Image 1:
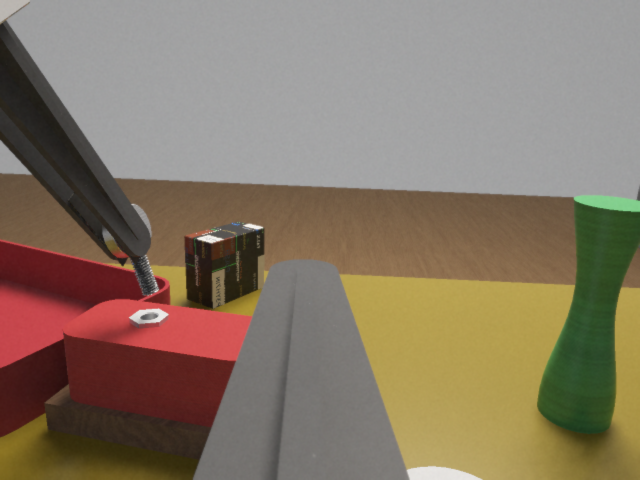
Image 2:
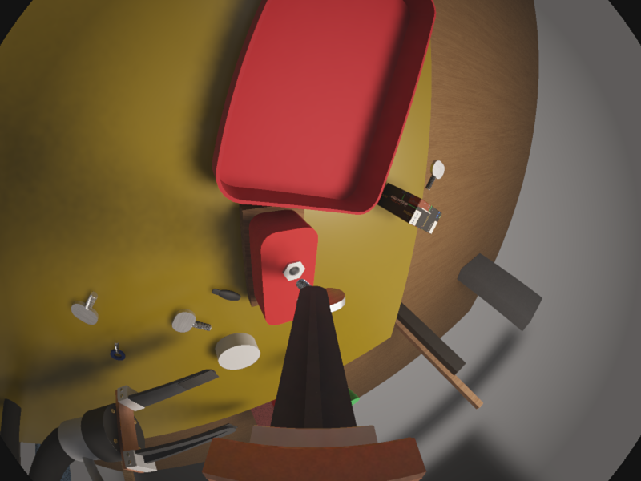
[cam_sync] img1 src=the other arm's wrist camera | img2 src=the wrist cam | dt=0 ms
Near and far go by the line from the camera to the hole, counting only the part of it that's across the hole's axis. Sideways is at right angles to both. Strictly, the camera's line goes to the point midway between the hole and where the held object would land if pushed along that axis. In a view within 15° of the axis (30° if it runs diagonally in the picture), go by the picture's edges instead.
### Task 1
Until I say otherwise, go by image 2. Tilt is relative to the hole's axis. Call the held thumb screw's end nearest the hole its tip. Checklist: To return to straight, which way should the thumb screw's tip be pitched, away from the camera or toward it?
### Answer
The tip should be pitched 16° toward the camera.
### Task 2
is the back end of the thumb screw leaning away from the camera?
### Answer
no
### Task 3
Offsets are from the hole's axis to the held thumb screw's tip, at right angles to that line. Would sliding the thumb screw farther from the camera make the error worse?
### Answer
Yes
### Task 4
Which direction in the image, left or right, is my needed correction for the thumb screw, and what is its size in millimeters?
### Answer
Right, 1.2 mm
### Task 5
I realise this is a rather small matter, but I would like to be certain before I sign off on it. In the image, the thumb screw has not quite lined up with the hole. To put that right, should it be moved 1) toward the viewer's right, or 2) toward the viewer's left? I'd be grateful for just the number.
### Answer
1
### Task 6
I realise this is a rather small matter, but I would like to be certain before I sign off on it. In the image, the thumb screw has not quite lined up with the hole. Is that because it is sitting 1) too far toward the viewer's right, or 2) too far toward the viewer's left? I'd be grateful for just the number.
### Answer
2
